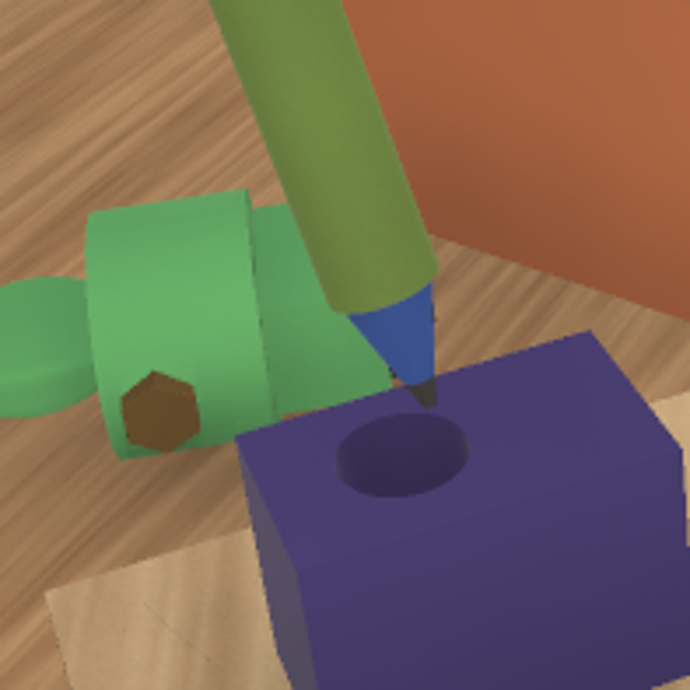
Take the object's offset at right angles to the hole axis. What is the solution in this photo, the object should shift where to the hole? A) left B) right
A
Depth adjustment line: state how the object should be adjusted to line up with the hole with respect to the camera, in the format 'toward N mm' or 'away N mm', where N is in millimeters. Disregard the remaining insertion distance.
away 4.6 mm
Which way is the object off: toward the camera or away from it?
Toward the camera, 4.6 mm.
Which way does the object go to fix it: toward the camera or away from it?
Away from the camera, 4.6 mm.
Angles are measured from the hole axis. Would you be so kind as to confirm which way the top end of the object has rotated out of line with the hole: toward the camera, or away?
Away
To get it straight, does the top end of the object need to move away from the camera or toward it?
Toward
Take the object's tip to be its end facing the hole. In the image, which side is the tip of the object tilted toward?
Right
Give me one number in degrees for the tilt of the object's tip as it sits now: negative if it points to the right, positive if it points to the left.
-11.9°
